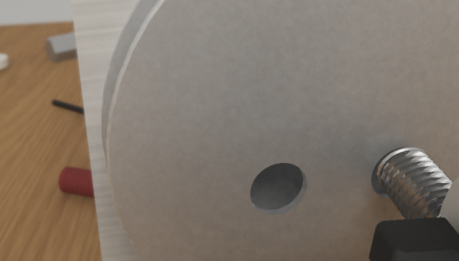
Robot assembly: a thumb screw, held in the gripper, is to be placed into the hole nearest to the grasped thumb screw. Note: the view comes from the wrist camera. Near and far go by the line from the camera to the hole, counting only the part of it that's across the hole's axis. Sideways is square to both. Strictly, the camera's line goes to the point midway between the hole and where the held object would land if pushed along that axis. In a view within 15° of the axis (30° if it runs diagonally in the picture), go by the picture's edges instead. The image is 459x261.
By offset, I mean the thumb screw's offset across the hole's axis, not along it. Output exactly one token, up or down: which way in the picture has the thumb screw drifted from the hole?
up

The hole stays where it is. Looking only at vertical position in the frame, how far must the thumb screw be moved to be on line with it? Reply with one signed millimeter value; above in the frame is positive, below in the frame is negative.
-1 mm

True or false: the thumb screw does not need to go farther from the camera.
False

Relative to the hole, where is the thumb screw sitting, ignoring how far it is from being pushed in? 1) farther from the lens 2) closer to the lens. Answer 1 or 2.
2

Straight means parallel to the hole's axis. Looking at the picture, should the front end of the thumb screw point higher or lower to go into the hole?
lower

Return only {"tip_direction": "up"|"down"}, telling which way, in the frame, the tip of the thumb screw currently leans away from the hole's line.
{"tip_direction": "up"}
